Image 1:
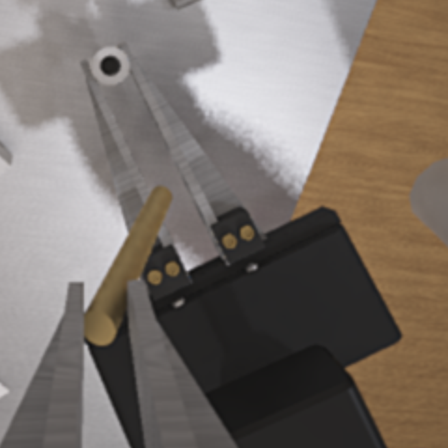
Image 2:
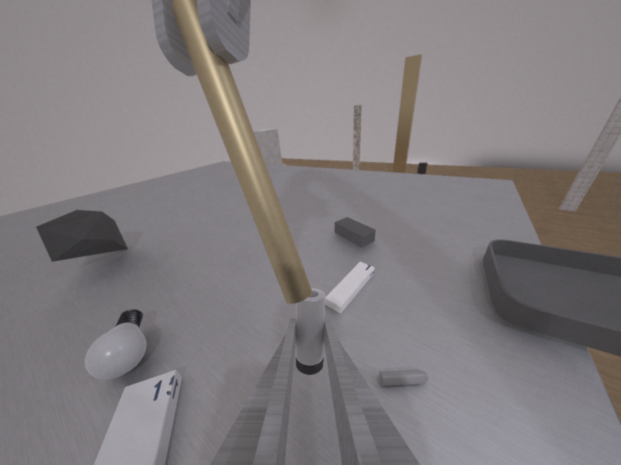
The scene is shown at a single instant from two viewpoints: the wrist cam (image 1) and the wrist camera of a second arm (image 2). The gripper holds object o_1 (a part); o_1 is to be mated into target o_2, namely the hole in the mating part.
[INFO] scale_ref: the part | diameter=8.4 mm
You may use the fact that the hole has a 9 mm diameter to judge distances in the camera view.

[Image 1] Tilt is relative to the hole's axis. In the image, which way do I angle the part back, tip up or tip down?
Tip down

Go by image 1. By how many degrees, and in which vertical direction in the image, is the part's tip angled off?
8° up

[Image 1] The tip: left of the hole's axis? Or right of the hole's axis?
right

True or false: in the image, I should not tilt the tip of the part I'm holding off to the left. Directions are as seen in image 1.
False

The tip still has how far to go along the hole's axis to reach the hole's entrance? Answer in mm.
24 mm

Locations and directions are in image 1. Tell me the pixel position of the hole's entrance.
(110, 65)

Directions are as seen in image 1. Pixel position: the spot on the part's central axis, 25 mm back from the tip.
(147, 225)

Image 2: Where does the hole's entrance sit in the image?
(310, 293)

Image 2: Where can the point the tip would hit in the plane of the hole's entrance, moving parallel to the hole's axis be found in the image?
(298, 367)

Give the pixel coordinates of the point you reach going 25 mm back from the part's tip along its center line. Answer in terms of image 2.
(268, 216)

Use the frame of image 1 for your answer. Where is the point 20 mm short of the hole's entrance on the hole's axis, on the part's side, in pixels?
(112, 66)

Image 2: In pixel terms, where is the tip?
(299, 295)

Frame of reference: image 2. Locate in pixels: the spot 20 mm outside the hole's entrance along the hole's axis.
(311, 259)

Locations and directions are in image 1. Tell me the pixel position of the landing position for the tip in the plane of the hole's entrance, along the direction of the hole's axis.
(153, 181)

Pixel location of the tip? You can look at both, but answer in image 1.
(161, 196)

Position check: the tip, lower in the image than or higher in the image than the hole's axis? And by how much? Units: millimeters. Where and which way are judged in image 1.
49 mm lower

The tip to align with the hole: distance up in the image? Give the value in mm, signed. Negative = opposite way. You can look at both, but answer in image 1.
+49
